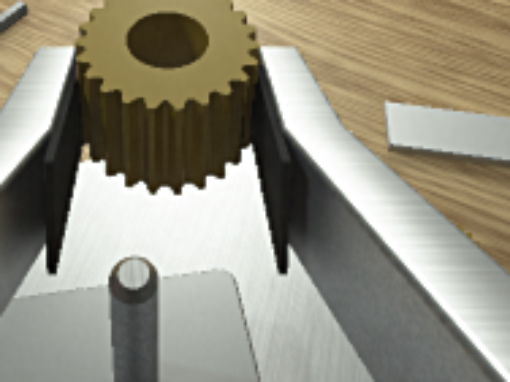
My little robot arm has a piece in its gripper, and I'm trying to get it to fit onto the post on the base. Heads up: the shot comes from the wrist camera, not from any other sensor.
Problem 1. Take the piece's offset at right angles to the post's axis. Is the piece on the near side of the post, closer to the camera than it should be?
Yes

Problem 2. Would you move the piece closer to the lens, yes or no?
No

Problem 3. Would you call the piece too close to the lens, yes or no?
Yes

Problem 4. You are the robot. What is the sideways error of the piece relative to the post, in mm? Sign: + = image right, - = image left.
+6 mm

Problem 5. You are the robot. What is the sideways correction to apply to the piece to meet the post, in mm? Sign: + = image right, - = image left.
-6 mm
